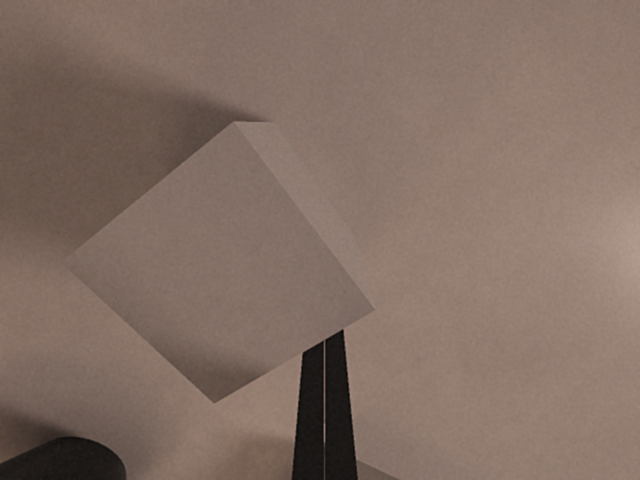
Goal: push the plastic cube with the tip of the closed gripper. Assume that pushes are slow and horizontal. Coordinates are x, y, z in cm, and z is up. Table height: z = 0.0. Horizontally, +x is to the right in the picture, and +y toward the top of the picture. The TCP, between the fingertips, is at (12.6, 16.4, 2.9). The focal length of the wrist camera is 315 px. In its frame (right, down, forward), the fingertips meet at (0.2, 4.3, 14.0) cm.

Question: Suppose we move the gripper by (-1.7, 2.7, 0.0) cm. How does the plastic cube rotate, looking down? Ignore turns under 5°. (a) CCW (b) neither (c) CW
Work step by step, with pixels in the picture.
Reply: The push goes from (324, 337) to (282, 283).
In the picture, it goes mostly up.
The center of mass is at (247, 246).
The push's line passes through the center of mass.
Pushing up, through the center of mass, slides it with almost no turn.
Answer: b
